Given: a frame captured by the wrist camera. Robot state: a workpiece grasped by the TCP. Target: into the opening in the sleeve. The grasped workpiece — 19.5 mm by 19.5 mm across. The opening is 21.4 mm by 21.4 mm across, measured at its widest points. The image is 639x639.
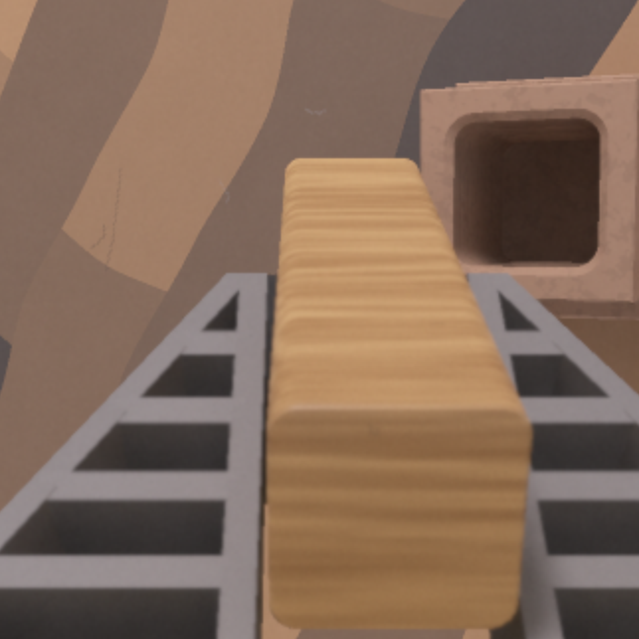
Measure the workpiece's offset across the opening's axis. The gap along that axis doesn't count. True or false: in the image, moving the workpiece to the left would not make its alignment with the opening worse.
False
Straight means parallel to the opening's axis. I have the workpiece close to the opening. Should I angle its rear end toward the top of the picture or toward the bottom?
Top
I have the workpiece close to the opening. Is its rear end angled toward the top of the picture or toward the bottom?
Bottom
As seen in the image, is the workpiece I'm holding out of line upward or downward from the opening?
downward
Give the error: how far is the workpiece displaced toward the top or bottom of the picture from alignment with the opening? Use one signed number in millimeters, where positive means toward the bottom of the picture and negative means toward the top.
+4 mm
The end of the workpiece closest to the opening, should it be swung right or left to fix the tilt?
It should be swung right.
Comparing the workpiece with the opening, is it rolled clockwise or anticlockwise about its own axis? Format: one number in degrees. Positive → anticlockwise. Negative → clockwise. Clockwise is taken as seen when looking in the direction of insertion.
-3
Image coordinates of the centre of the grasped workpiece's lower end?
(351, 222)
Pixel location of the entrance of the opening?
(523, 193)
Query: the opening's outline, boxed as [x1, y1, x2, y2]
[450, 116, 600, 267]
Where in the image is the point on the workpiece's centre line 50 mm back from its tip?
(369, 347)
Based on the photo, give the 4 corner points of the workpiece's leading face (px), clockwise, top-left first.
(285, 157), (419, 157), (414, 285), (285, 285)
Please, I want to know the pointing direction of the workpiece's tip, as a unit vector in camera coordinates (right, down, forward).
[0.00, -0.36, 0.93]
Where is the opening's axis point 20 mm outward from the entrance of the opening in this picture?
(494, 187)
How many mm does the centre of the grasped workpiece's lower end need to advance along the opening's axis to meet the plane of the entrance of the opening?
Hard to tell when looking along the axis: probably 0 to 11 mm. A look from the side would help.
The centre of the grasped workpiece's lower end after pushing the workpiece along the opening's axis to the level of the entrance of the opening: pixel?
(366, 223)
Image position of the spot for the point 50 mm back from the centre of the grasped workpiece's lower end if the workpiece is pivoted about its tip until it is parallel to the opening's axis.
(196, 215)
